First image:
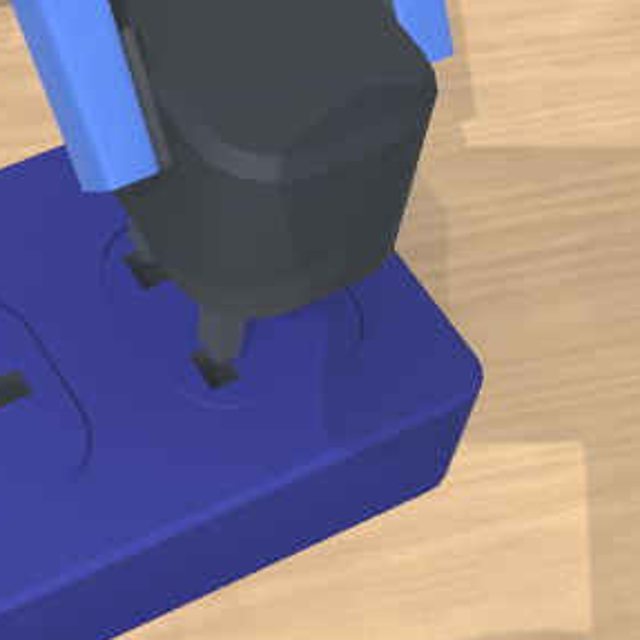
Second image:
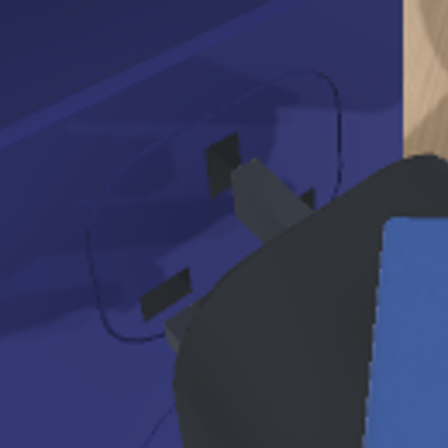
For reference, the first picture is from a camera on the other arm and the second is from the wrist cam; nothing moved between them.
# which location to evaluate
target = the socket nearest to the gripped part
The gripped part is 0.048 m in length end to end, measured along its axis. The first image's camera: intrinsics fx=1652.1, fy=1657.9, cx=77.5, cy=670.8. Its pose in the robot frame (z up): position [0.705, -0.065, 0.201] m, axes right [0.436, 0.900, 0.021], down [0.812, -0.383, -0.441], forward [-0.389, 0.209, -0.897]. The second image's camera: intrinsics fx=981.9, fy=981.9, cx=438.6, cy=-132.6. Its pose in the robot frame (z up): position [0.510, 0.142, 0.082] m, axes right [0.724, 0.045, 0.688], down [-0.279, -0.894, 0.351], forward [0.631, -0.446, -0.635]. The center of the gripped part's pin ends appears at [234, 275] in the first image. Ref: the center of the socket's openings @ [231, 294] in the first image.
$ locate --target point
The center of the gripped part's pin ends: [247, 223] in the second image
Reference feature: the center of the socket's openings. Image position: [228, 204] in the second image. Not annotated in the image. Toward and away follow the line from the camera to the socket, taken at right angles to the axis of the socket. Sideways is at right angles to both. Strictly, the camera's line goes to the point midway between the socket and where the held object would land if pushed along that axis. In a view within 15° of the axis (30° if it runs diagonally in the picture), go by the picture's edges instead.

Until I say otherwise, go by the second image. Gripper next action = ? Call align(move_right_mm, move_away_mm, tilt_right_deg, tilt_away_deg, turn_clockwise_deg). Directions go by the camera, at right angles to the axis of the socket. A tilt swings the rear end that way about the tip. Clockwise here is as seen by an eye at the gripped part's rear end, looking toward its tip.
align(0.0, 0.0, 0, 0, 0)
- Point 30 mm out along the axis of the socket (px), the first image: [253, 160]
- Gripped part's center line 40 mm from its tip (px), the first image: [264, 82]
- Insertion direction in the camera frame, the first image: [-0.02, 0.44, 0.90]
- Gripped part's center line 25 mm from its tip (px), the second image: [362, 343]
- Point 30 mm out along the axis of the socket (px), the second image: [363, 343]
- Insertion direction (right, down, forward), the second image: [-0.69, -0.35, 0.63]
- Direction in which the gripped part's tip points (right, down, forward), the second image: [-0.69, -0.35, 0.63]
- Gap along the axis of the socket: 5 mm
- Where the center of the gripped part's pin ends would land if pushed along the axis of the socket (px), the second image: [228, 204]
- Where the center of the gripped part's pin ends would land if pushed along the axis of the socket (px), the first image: [231, 294]
